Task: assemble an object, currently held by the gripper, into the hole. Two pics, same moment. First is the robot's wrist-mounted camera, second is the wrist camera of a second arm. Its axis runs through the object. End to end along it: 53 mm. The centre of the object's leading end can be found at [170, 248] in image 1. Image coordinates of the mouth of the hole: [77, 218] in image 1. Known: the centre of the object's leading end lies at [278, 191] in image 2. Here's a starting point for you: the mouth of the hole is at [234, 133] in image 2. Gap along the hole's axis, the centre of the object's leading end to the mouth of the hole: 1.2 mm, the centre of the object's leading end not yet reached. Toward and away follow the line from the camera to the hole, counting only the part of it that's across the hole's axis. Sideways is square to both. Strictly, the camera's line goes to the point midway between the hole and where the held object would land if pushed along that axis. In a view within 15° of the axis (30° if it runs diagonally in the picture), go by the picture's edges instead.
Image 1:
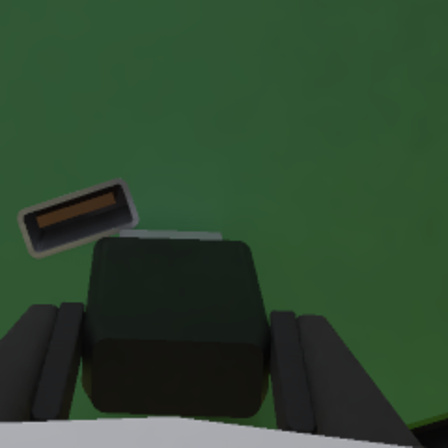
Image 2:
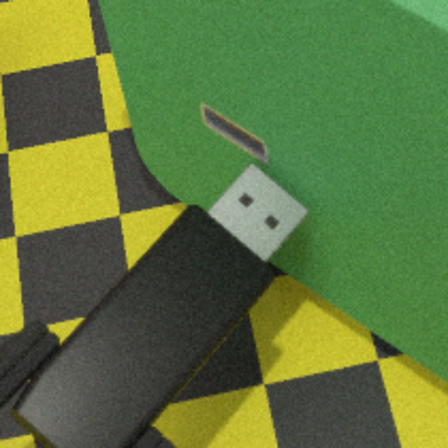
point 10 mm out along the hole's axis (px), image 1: [72, 237]
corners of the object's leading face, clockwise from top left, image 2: [252, 161], [310, 210], [303, 219], [246, 171]
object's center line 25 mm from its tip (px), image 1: [172, 301]
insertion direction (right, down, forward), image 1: [0.10, -0.28, 0.95]
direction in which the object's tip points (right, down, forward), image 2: [0.62, -0.65, 0.44]
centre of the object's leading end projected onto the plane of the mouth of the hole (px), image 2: [282, 185]
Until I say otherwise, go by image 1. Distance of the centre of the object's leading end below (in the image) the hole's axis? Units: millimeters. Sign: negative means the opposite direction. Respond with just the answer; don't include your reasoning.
+3
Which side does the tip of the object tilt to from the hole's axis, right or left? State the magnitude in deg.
1° left
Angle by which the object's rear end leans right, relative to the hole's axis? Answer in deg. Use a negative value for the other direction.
+1
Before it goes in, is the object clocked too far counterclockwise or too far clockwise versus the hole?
clockwise
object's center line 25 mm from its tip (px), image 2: [177, 304]
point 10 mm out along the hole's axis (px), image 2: [193, 175]
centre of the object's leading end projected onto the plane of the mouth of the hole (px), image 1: [170, 246]
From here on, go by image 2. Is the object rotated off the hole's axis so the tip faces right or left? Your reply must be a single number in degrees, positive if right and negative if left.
-1
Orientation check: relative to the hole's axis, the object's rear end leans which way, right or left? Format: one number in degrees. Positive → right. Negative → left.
+1
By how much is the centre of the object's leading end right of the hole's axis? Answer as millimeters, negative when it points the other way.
+11
